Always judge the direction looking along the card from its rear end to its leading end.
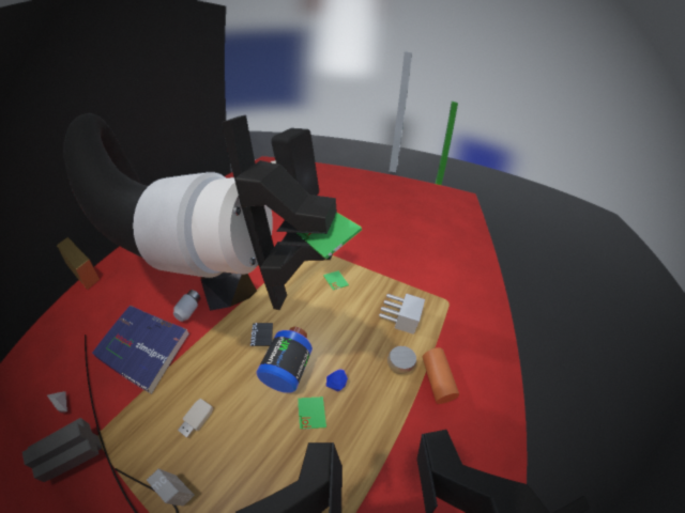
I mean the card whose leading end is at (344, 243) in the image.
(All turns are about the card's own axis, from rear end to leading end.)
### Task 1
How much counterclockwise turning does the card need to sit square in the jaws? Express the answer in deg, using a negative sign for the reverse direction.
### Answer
+18.1
